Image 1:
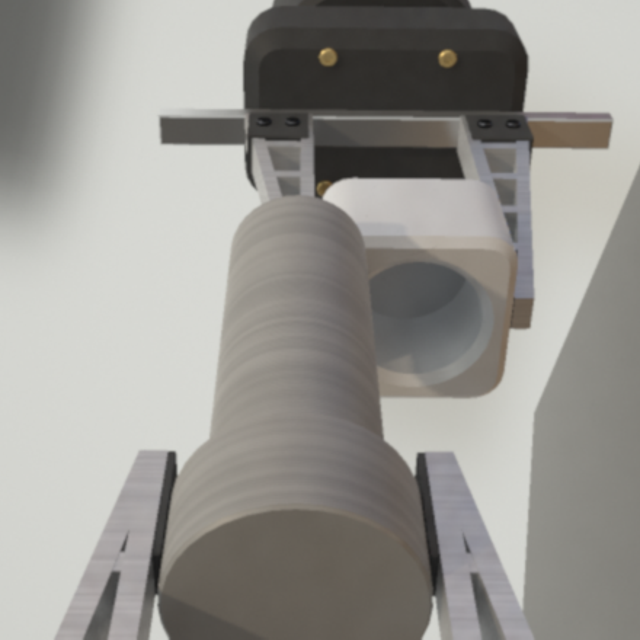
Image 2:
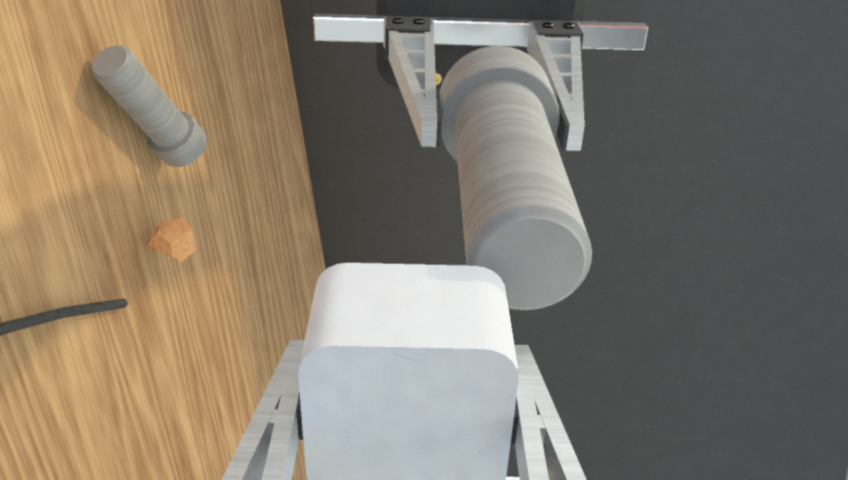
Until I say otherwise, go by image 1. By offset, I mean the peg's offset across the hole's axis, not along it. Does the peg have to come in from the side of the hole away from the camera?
No
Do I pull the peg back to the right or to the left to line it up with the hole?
right
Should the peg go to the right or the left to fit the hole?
It should go to the right.
